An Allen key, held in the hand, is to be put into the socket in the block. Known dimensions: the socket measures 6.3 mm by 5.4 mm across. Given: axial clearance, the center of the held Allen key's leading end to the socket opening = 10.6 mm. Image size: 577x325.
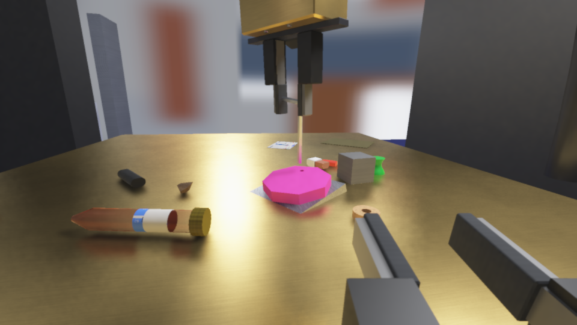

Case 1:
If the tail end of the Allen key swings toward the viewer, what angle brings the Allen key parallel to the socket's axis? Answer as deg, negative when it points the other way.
-7.4

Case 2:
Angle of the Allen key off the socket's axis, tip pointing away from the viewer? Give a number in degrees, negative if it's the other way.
7.4

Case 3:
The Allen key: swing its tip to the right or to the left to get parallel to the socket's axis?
Right

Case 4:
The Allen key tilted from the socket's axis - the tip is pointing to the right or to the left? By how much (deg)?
3.9 degrees left

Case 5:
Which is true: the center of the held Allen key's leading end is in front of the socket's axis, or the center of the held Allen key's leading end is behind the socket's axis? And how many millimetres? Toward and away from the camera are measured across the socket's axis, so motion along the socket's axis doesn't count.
Hard to tell from this view: probably between 10.0 mm in front and 5.0 mm behind. A closer look or another angle would help.

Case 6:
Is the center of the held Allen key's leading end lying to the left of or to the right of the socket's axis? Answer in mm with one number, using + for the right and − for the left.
-2.3

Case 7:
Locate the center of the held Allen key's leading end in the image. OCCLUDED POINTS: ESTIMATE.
(299,162)

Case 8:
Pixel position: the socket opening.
(301,170)

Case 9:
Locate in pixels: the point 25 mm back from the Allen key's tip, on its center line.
(299,145)

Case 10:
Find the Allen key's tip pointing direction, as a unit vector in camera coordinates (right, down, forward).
[0.01, 0.89, 0.47]

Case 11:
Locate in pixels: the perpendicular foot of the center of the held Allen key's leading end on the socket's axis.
(301,163)

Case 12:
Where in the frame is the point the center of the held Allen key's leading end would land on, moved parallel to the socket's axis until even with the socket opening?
(300,170)

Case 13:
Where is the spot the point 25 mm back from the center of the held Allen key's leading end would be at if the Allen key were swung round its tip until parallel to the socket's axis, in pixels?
(298,144)
